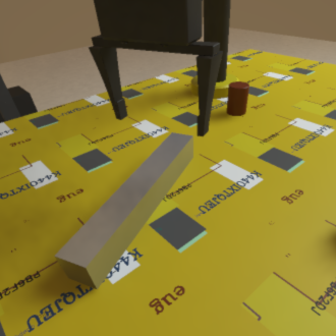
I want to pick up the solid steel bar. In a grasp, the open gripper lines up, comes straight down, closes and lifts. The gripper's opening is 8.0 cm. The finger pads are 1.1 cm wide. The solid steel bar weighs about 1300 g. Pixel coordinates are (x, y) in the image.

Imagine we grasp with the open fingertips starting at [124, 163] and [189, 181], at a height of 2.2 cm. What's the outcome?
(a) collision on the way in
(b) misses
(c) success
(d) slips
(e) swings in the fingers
e
